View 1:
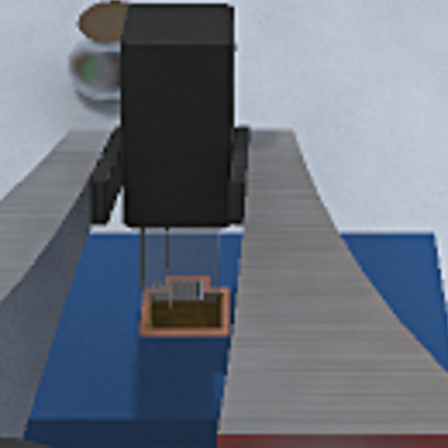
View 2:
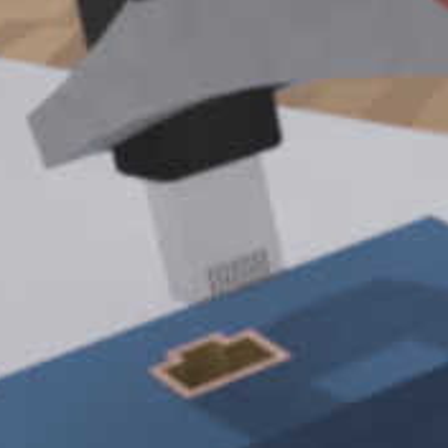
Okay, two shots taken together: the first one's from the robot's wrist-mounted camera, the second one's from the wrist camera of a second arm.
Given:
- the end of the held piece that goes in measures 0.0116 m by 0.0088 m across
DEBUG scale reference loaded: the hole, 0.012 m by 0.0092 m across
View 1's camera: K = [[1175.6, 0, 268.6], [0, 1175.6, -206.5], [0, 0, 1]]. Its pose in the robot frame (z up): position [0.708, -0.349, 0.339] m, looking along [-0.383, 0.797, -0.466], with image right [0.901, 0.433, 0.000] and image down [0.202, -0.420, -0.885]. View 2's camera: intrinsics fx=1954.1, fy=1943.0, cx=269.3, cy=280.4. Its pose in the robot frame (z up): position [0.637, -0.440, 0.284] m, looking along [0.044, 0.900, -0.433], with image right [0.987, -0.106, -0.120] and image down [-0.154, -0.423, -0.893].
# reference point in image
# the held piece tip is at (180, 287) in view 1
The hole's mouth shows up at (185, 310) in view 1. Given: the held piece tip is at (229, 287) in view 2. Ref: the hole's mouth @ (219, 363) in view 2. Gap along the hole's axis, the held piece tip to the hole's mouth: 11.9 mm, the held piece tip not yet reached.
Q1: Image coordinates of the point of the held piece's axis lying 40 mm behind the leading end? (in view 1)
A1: (179, 54)
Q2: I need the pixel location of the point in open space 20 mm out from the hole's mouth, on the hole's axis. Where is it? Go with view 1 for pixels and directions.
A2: (181, 222)
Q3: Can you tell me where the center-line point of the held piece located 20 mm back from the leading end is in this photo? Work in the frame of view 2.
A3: (190, 117)
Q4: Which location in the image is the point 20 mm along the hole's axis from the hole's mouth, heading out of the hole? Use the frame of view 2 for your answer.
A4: (196, 209)
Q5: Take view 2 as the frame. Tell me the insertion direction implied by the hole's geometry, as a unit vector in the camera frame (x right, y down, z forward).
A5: [0.12, 0.89, 0.43]
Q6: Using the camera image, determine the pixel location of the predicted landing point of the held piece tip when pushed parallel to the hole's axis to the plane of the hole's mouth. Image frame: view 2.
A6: (242, 379)
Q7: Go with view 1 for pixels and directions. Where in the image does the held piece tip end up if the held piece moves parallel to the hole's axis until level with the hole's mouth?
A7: (183, 339)
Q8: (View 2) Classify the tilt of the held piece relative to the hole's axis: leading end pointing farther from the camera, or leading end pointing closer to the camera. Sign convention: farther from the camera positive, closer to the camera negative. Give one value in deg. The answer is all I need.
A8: -10
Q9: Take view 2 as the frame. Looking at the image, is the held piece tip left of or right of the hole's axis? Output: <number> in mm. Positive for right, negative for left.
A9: 2.4
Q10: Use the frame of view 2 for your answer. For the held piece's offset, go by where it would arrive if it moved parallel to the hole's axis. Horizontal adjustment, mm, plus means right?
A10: -2.4 mm
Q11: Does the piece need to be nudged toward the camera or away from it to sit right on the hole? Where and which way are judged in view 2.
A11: Away from it
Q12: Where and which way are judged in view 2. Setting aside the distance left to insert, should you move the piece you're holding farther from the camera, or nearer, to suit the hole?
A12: Farther
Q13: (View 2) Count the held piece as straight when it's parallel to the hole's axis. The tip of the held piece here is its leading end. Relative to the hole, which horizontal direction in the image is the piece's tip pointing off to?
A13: Right
